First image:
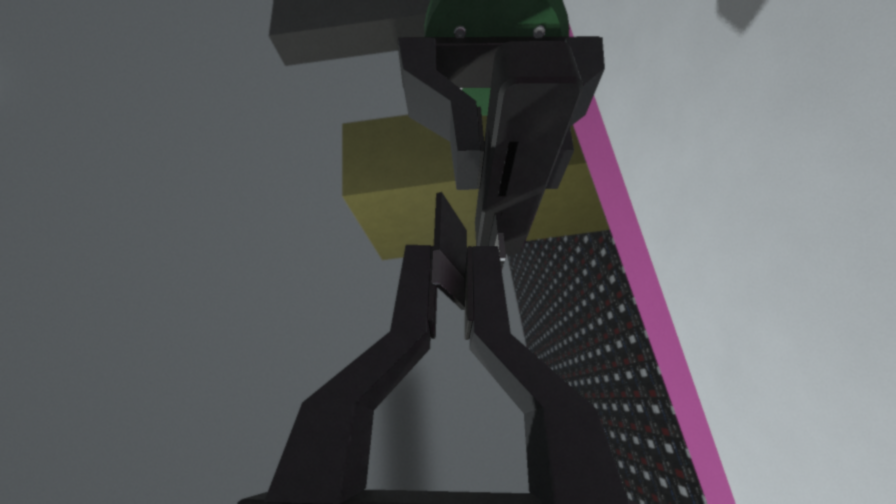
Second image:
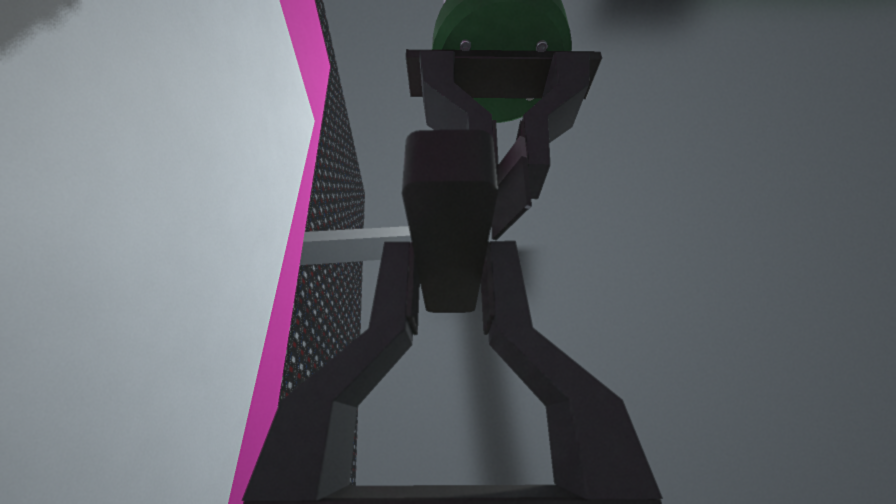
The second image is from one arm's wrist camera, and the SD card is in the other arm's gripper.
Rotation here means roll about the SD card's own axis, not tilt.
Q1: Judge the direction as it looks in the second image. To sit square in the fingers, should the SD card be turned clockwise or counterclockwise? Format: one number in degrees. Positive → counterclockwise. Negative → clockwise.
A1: 22

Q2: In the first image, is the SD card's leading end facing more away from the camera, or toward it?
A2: away

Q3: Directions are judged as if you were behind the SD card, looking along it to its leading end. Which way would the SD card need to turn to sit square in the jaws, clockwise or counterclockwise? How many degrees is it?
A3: clockwise, 22°
